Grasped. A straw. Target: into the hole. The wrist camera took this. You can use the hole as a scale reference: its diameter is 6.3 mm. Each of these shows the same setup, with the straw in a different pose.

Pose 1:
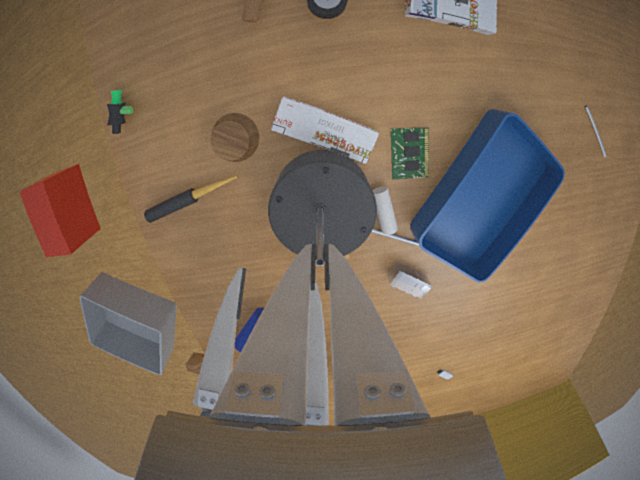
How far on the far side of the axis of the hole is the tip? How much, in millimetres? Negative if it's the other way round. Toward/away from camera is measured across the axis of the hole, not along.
0.0
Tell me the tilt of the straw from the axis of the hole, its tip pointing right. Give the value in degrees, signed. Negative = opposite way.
0
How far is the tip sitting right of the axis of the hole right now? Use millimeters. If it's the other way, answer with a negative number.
0.0
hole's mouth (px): (319, 209)

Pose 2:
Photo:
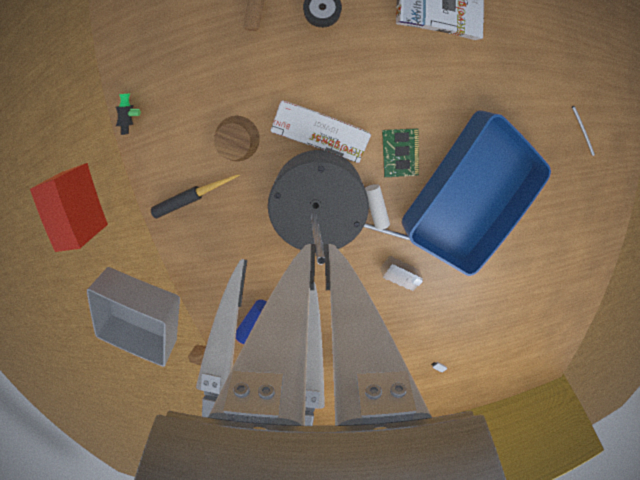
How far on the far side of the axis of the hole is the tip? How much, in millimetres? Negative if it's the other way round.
0.1
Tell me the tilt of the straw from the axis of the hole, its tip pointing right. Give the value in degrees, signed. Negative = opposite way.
-4
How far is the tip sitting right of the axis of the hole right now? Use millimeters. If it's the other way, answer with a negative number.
-1.4
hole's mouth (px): (315, 205)

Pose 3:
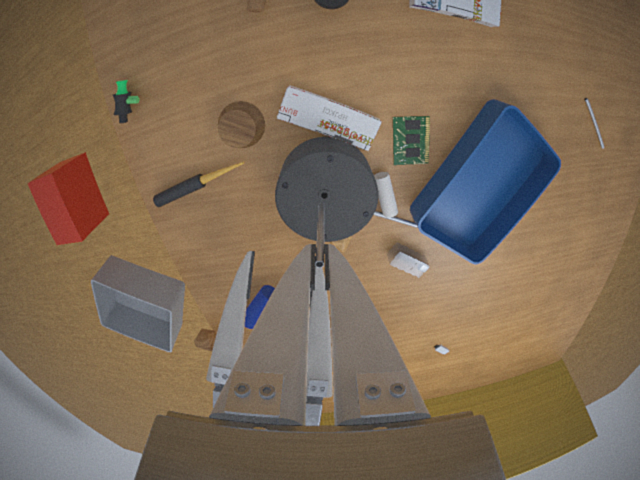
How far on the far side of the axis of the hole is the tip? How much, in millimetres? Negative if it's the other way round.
0.0
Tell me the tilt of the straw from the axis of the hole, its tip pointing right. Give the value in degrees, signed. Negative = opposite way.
1
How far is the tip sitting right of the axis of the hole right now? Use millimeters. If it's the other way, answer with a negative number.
-2.3
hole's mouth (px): (324, 195)

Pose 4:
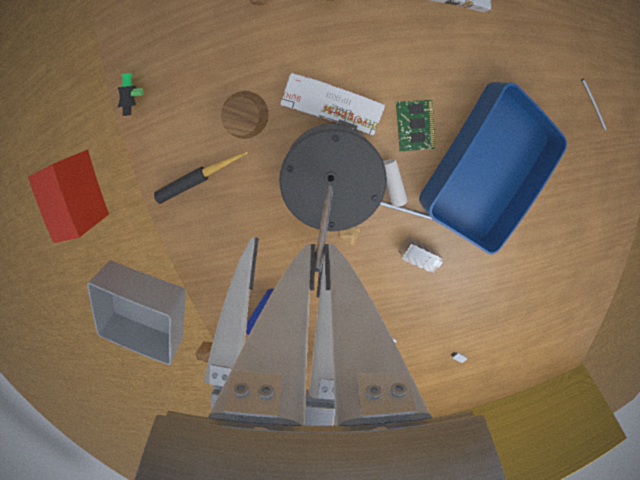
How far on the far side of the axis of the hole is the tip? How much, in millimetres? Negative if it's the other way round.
3.0
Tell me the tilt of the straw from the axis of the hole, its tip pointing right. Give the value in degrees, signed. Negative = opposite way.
9
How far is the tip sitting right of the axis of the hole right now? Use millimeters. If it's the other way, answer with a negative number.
-1.6
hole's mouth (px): (330, 178)

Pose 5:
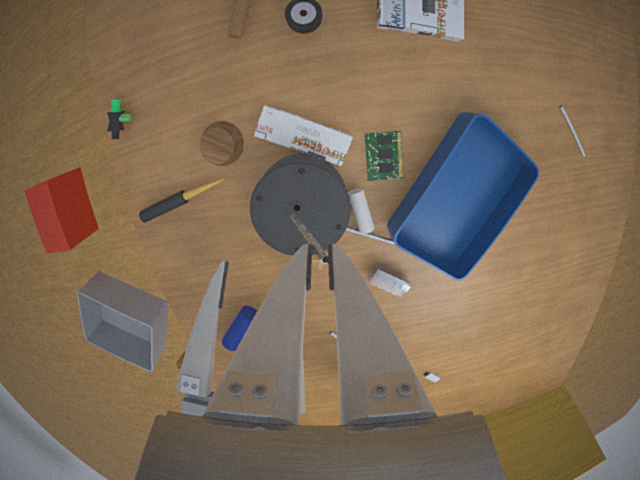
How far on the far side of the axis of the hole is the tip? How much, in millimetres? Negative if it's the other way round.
-0.4
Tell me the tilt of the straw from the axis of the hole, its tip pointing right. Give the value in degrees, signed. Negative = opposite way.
-18
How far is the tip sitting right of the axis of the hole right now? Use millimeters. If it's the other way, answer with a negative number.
-1.3
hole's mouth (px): (296, 208)

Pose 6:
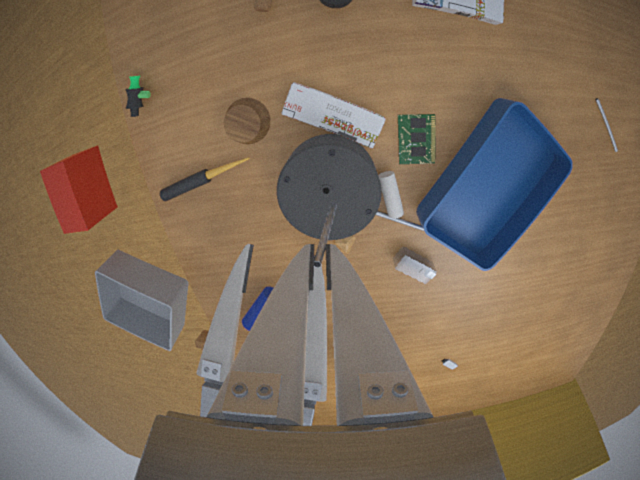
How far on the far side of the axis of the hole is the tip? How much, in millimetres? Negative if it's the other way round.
5.1
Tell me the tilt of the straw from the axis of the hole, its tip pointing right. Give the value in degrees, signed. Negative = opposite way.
5
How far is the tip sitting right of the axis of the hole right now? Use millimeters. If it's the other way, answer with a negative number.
7.4
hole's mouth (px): (326, 190)

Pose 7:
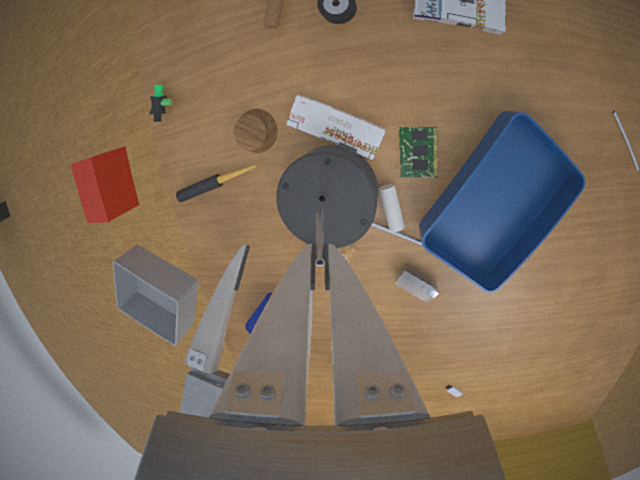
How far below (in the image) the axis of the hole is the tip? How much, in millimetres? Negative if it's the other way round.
3.2
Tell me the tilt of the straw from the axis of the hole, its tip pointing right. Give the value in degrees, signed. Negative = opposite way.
-12
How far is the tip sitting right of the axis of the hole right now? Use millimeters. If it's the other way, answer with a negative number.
2.5
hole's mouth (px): (321, 198)

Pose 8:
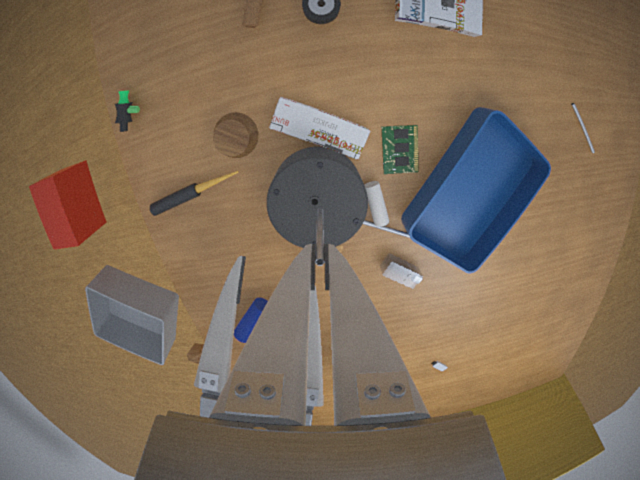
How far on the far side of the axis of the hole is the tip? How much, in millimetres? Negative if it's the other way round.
-0.2
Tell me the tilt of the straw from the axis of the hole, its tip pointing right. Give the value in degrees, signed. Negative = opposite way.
0
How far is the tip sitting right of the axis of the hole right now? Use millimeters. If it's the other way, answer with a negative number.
4.8
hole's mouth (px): (314, 202)
